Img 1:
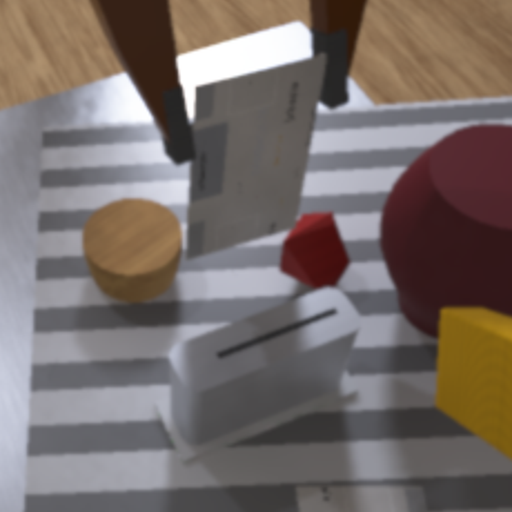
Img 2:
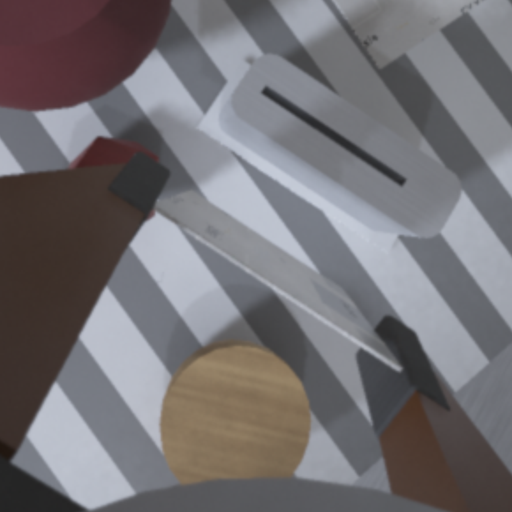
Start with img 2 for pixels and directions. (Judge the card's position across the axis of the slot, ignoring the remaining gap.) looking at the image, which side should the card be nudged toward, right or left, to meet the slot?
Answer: right

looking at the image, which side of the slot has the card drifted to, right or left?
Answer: left

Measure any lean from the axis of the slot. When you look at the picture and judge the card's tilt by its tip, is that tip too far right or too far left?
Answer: The tip is too far right.

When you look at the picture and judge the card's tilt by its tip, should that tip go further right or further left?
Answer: The tip should go further left.

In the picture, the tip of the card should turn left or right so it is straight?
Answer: left

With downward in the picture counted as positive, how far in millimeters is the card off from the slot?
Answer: +32.8 mm

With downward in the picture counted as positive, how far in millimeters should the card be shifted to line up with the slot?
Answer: -32.8 mm

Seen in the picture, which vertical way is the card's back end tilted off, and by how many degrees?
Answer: Down, 2.7°

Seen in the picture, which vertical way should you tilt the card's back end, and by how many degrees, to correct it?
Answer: Up, 2.7°
